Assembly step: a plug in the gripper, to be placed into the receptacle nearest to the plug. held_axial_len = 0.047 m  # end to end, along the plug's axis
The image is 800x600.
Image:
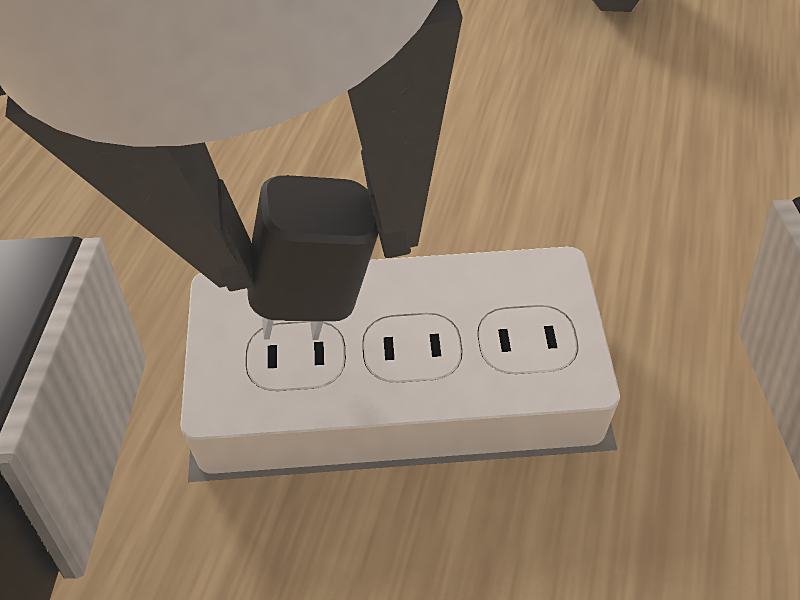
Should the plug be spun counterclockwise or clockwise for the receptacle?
Clockwise

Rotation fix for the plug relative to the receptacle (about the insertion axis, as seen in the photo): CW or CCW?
CW

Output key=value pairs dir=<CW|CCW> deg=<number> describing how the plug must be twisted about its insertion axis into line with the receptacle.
dir=CW deg=5

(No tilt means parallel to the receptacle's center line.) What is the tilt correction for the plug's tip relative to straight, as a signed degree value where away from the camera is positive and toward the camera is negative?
+2°

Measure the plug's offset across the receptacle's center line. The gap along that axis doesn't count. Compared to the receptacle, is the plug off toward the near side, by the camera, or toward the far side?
Toward the far side, 0.8 mm.

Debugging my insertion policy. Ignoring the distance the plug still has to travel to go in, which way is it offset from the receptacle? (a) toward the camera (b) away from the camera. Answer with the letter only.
b

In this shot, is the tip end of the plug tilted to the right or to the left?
It's tilted to the left.
